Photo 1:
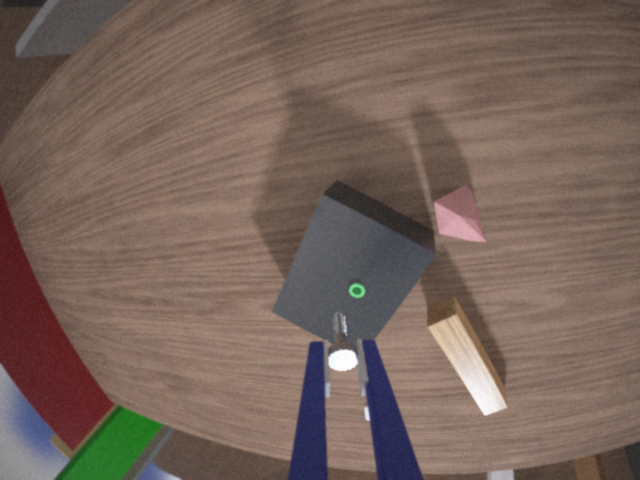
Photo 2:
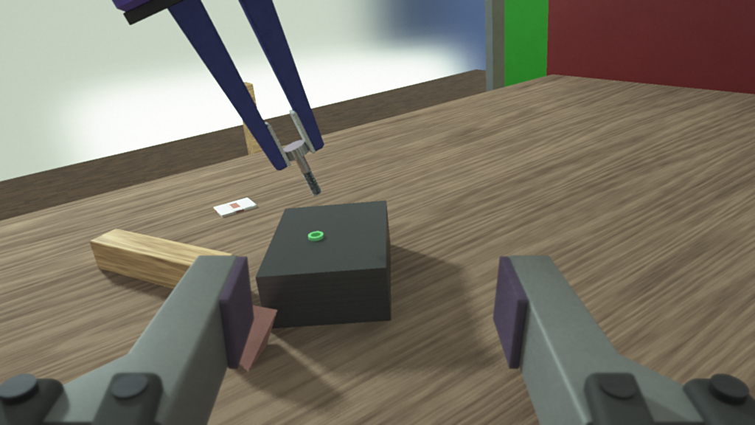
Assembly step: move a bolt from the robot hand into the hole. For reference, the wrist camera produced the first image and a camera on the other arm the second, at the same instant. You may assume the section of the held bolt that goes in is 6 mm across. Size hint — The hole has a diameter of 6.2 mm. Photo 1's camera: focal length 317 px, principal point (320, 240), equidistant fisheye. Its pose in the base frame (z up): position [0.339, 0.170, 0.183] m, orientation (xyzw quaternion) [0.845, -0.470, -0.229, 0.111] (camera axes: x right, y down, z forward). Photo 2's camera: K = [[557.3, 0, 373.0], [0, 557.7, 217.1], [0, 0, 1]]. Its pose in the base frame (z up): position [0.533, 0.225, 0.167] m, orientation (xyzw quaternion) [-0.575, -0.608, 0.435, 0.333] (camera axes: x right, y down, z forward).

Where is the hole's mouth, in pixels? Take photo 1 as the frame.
(356, 291)
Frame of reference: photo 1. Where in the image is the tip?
(338, 316)
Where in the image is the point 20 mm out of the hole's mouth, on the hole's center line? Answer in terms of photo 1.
(350, 310)
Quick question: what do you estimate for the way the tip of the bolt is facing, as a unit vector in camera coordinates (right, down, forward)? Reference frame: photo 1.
[-0.01, -0.44, 0.90]
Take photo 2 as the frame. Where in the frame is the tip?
(317, 193)
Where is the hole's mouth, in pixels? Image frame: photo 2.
(315, 234)
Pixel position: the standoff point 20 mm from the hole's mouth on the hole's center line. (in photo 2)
(311, 204)
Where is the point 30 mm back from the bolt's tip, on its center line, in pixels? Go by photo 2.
(295, 149)
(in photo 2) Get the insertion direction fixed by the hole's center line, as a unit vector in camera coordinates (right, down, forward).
[0.10, 0.91, 0.40]
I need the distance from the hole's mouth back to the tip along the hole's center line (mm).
25.6 mm
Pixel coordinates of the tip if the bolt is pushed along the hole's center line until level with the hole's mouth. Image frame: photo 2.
(323, 232)
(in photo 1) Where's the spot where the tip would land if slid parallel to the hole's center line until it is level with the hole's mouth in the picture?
(348, 291)
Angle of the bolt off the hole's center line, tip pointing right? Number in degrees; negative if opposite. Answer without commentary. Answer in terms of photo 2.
17
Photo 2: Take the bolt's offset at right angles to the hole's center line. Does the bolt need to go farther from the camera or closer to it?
Closer to the camera, by 2.0 mm.
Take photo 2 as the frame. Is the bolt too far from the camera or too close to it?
Too far from the camera, by 2.0 mm.
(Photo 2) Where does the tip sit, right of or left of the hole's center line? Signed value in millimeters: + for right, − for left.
4.8
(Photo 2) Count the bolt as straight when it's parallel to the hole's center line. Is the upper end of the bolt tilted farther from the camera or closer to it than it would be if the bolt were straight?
closer
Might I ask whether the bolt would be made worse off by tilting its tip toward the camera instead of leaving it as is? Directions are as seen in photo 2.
No
